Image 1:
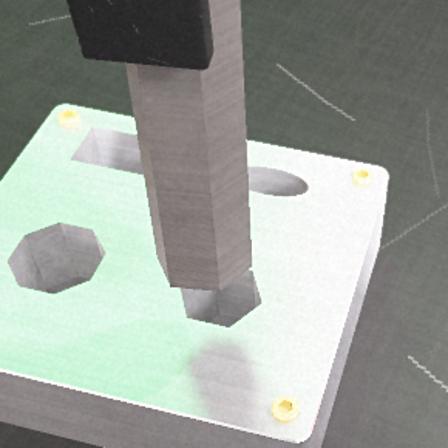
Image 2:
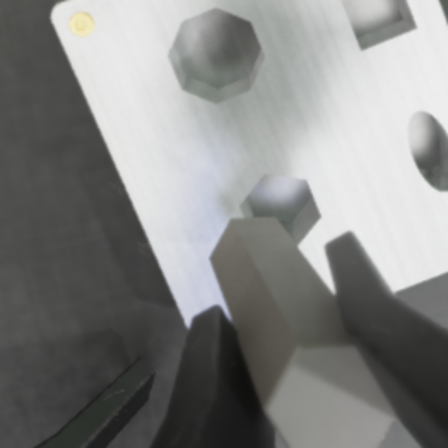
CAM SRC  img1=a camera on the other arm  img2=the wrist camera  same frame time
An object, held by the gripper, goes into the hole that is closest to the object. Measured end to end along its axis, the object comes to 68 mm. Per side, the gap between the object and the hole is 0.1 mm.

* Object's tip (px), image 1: [204, 263]
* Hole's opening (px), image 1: [220, 293]
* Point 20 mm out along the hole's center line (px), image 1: [211, 222]
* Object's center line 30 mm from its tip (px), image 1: [187, 103]
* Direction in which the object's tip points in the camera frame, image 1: [-0.04, 0.70, 0.71]
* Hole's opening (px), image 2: [280, 211]
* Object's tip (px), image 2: [253, 255]
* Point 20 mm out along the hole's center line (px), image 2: [285, 244]
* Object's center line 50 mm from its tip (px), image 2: [305, 350]
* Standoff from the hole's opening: 16.6 mm
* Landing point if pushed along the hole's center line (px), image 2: [252, 226]
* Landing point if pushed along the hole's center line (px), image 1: [213, 320]

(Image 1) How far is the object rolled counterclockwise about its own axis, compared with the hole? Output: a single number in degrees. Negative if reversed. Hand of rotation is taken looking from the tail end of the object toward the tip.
8

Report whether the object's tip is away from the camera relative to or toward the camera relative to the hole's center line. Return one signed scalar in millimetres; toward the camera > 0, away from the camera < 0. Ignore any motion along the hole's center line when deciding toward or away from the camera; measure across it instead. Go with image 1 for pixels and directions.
6.3

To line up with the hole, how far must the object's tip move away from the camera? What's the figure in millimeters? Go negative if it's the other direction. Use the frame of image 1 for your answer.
6.3

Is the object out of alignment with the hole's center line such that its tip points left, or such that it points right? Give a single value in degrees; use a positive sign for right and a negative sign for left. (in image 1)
-2

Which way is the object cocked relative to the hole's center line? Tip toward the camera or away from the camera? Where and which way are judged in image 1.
Toward

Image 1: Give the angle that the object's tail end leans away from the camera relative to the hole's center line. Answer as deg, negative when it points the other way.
9
